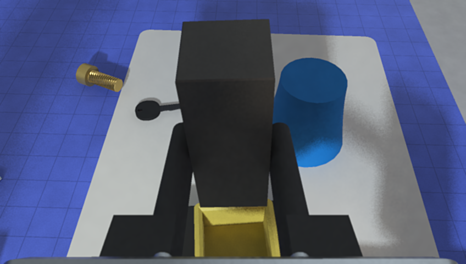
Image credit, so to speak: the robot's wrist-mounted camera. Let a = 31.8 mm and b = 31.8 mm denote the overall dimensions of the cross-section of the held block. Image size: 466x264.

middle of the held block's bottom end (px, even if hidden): (233, 179)
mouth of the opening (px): (236, 236)
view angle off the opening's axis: 25.7°
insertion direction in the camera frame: [0.00, 0.65, 0.76]
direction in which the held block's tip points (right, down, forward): [0.04, 0.63, 0.77]
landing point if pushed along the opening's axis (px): (233, 217)

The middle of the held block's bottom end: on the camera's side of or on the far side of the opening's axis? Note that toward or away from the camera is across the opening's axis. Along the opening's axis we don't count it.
far side

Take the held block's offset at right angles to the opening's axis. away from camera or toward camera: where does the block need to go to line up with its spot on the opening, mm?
toward camera, 12.0 mm

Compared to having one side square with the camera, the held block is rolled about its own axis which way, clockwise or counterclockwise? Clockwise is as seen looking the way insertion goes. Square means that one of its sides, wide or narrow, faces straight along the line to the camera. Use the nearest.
clockwise

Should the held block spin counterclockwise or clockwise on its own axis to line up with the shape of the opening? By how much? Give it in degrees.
4.3° counterclockwise

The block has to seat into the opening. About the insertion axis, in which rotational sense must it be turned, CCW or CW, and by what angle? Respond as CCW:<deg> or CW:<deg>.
CCW:4.3

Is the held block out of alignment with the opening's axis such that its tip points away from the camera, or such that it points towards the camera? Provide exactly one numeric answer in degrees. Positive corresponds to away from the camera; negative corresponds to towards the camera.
1.5

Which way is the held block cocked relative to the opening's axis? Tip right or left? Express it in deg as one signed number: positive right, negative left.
2.2

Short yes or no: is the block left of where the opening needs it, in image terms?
Yes

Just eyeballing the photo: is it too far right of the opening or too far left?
It's too far left.
